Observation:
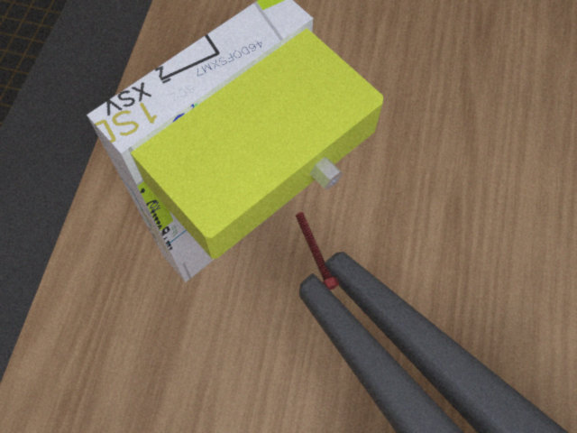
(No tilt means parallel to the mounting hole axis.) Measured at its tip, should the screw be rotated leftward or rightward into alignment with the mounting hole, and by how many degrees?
Leftward, 19°
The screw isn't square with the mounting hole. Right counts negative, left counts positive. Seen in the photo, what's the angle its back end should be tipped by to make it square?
-19°
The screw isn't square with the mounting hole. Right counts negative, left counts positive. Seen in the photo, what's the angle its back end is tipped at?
19°
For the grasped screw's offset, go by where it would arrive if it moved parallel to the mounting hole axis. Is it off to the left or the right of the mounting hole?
left
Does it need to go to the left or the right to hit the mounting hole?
right
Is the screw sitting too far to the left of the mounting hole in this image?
Yes
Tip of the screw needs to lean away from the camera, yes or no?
No
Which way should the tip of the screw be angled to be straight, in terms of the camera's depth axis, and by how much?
Toward the camera, 7°
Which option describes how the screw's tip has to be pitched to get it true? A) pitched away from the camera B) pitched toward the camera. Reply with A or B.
B
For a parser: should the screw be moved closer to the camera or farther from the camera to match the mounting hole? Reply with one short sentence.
It should be moved farther from the camera.
